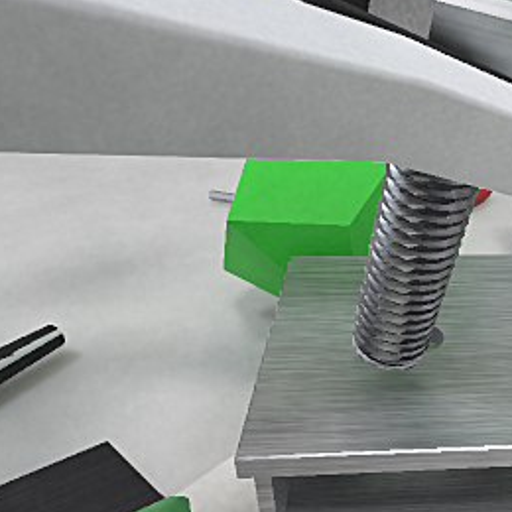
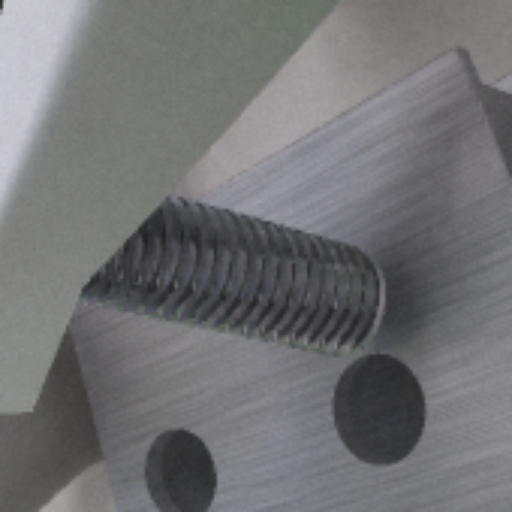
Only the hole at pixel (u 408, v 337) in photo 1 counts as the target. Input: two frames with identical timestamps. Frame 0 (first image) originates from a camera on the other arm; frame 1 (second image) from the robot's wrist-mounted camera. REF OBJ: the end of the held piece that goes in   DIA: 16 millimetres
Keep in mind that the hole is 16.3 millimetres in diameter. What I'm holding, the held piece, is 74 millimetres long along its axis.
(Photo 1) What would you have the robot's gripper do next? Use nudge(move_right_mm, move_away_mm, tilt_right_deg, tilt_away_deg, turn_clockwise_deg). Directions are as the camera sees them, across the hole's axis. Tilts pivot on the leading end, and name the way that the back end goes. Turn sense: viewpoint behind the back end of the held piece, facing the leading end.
nudge(4.2, 15.0, -11, 17, 0)
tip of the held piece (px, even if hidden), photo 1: [389, 343]
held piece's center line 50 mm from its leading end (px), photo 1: [446, 127]
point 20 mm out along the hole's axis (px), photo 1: [407, 255]
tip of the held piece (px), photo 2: [350, 303]
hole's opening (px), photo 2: [378, 409]
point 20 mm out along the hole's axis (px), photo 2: [307, 427]
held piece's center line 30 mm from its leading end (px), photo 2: [182, 261]
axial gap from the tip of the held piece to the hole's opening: 6.8 mm
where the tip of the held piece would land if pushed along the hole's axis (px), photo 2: [373, 301]
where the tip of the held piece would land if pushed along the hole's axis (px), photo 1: [389, 371]
